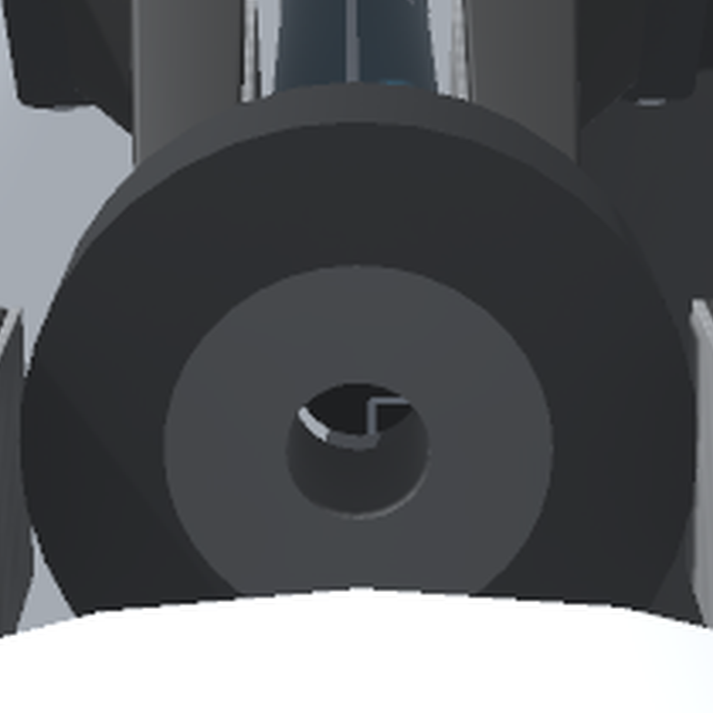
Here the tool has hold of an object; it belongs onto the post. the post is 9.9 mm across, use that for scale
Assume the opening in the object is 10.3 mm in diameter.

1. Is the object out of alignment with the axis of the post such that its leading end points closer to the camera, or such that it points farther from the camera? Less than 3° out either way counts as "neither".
Farther
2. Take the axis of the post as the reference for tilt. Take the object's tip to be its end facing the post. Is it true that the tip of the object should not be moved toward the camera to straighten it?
No
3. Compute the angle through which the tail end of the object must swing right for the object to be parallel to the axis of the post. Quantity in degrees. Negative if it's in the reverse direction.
0
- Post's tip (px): [359, 377]
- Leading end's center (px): [358, 386]
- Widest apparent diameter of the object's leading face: 628 px
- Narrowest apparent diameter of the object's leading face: 590 px
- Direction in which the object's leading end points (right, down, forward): [0.01, -0.22, 0.97]
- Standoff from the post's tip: 1.8 mm
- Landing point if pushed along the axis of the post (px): [358, 376]
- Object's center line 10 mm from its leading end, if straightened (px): [359, 445]
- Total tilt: 4°
